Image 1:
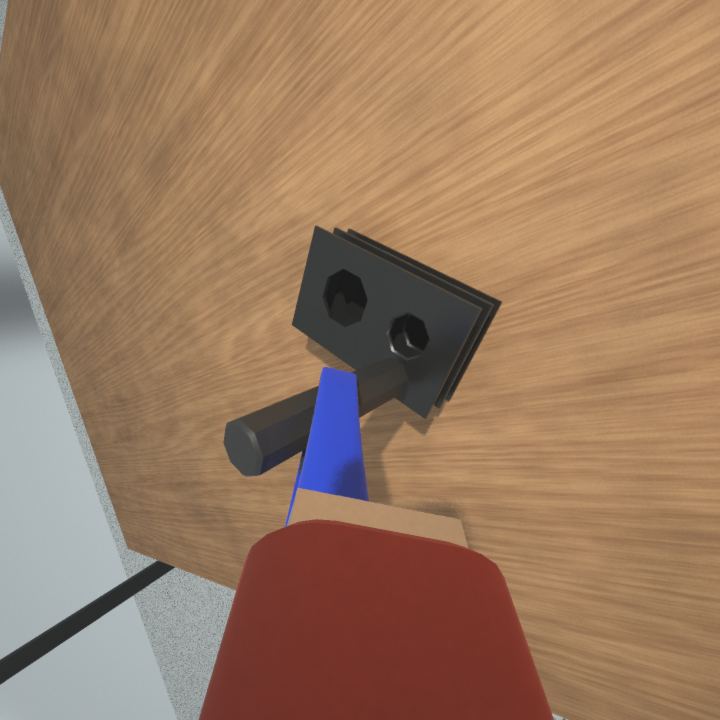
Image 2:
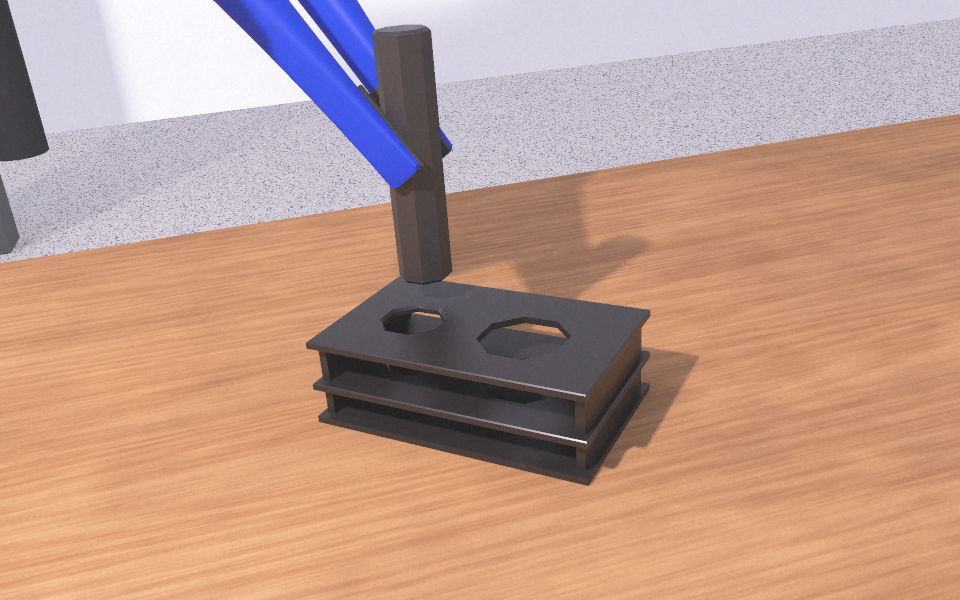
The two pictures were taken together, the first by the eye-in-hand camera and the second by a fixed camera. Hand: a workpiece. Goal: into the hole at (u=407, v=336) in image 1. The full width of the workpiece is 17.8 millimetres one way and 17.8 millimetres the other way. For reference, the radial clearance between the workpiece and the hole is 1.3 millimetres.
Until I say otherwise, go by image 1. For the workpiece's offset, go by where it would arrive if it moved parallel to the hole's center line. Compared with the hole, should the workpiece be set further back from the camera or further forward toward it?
Further forward

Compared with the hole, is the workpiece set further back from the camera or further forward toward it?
Further back

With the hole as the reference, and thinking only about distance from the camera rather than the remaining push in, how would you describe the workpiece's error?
Further from the camera than the target

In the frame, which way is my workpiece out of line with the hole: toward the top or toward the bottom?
bottom
